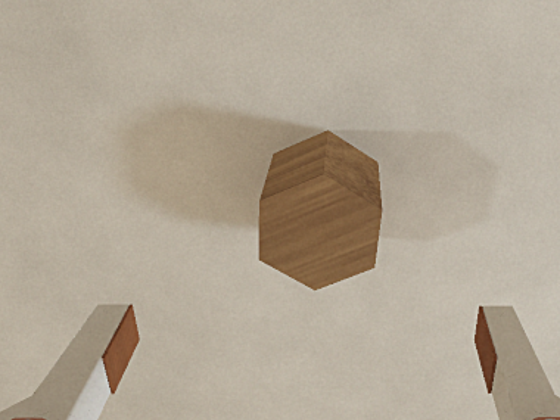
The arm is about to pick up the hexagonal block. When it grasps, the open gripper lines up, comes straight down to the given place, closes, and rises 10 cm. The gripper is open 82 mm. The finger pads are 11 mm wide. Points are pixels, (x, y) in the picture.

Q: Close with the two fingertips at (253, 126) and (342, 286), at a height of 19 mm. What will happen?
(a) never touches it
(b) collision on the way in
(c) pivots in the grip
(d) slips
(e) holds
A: e
